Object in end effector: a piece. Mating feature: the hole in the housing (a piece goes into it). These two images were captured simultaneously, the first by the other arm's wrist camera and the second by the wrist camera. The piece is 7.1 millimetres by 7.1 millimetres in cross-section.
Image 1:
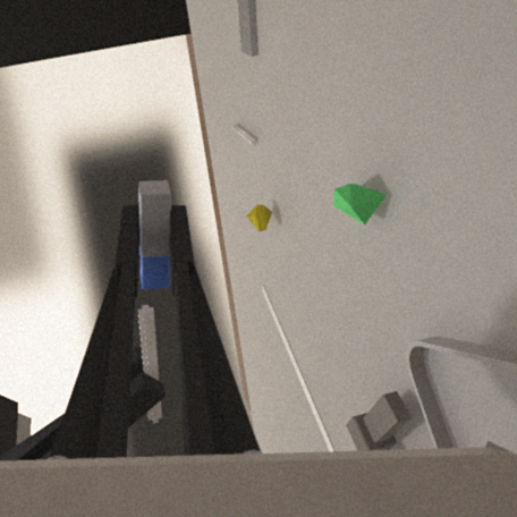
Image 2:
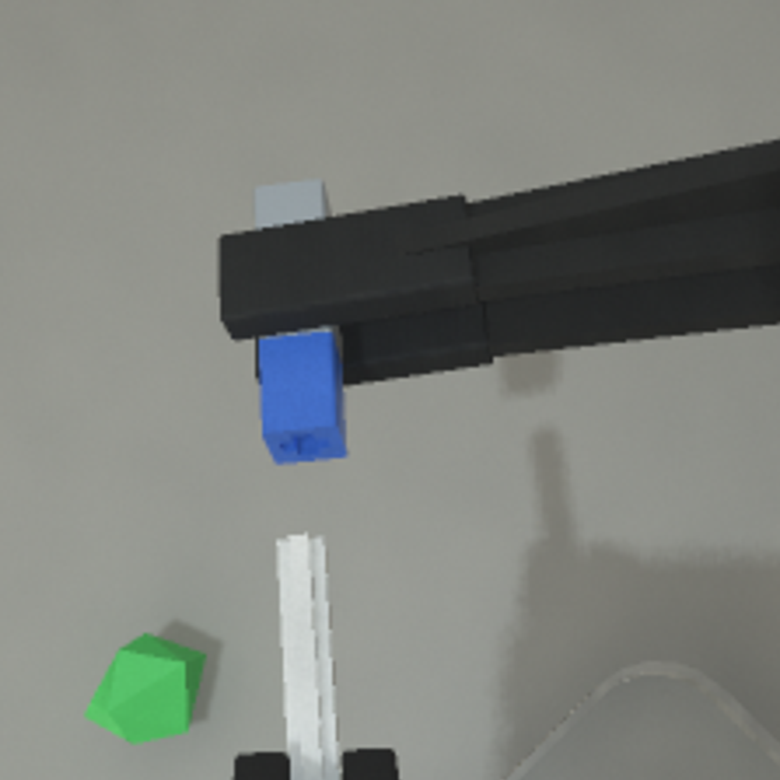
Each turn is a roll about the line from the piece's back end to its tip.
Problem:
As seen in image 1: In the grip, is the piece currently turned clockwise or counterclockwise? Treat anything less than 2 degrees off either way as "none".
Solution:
clockwise
